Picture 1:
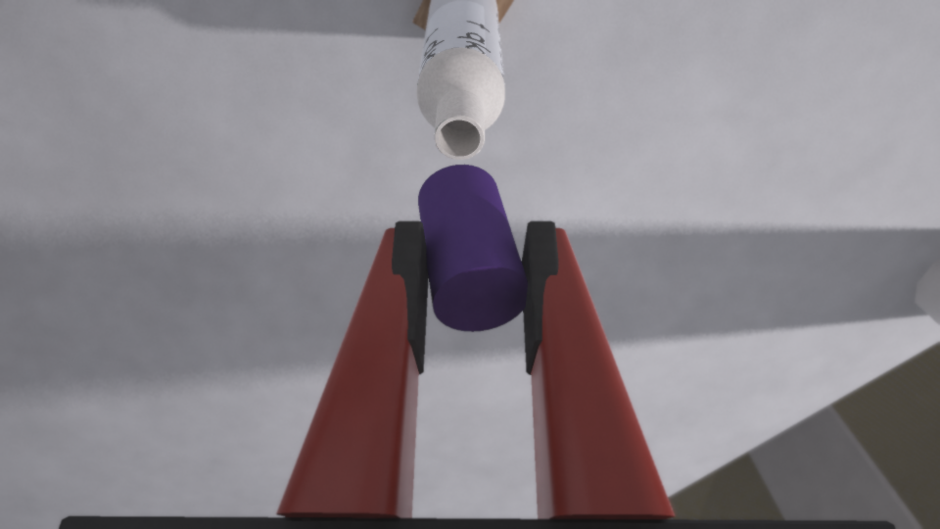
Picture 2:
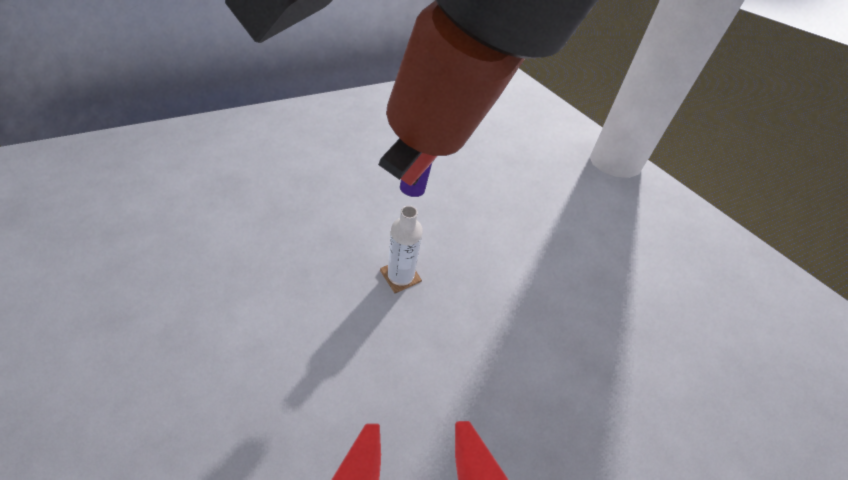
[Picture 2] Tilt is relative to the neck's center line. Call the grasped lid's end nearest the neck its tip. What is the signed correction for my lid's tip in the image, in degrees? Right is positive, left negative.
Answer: 4°

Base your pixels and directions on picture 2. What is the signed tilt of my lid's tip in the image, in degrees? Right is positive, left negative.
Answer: -4°

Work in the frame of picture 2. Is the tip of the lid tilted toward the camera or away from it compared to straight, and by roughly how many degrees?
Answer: Toward the camera, 8°
